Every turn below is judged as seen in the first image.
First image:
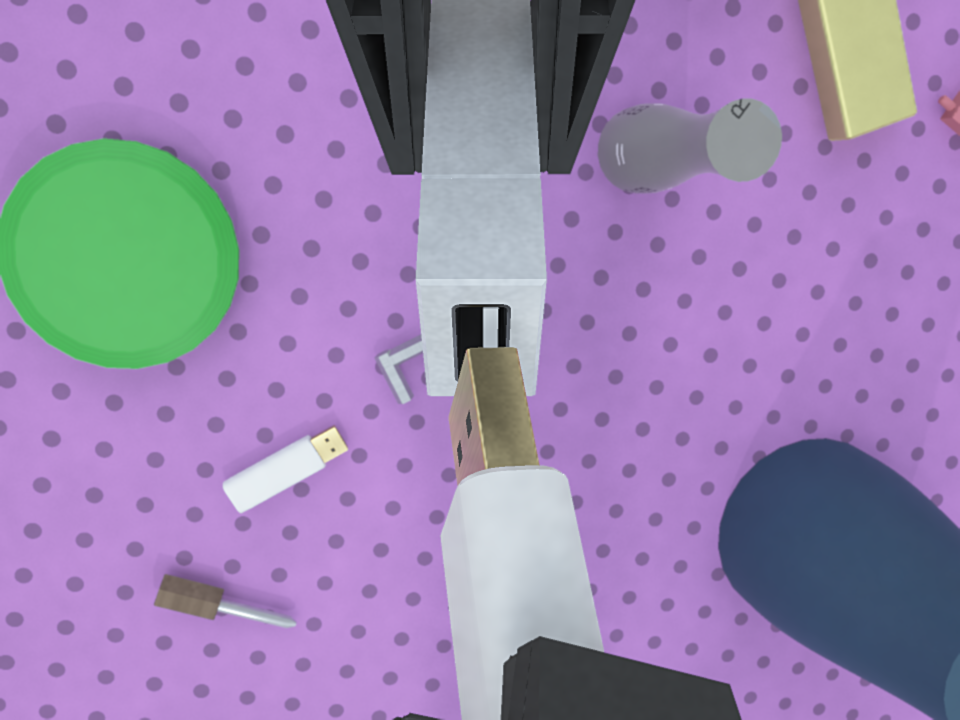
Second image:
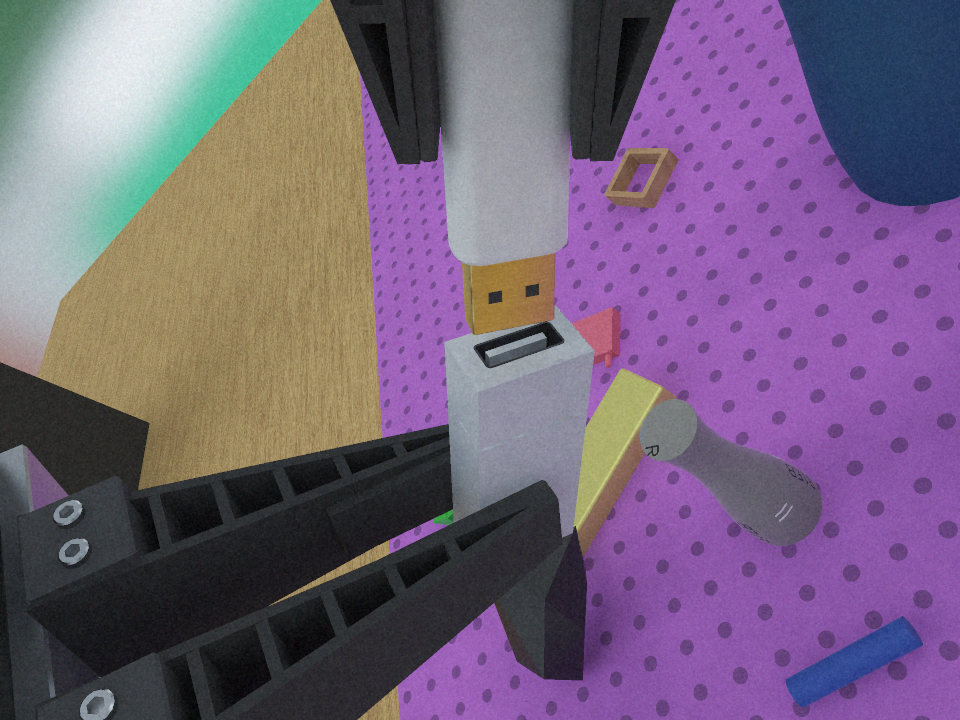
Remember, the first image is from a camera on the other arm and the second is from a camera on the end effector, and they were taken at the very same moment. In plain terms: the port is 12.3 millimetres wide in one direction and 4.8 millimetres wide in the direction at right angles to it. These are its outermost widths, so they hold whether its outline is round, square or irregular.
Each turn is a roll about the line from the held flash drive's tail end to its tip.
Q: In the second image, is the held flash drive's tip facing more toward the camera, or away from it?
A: Away

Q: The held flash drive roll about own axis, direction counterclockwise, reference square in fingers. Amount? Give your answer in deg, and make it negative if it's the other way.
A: +17
